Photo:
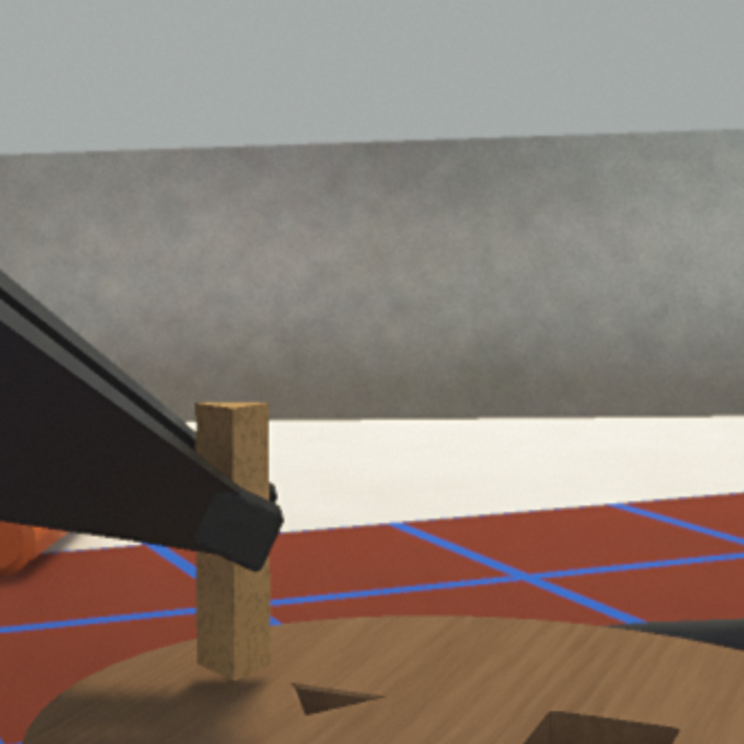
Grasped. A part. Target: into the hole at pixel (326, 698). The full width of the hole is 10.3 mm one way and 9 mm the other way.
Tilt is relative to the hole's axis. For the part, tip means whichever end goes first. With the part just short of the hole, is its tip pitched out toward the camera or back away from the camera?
Out toward the camera
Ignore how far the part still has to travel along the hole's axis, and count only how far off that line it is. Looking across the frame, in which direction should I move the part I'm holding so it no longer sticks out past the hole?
To the right.
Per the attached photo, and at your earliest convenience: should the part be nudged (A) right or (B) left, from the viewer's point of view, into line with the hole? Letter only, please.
A
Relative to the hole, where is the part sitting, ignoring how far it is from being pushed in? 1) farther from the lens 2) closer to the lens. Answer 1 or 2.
1
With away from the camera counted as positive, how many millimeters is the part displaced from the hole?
5 mm
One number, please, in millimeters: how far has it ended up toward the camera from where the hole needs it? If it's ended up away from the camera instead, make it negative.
-5 mm
